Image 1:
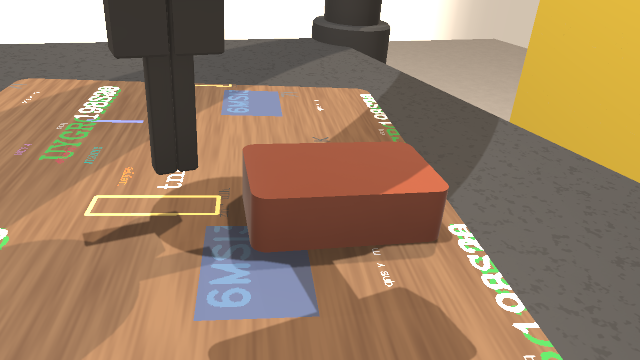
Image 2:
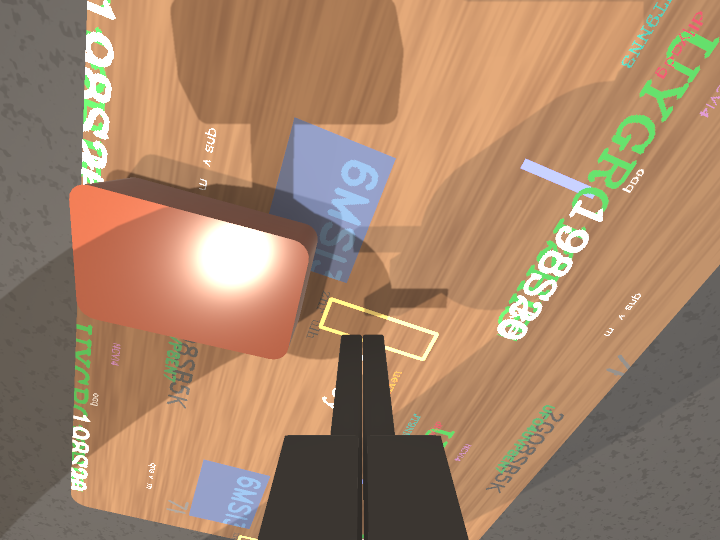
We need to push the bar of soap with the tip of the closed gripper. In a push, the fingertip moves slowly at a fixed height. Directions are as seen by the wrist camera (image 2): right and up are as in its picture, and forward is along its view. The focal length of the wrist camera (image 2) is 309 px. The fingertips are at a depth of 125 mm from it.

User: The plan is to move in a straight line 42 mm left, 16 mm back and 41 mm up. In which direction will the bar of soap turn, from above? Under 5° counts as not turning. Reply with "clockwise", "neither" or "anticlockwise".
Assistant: anticlockwise
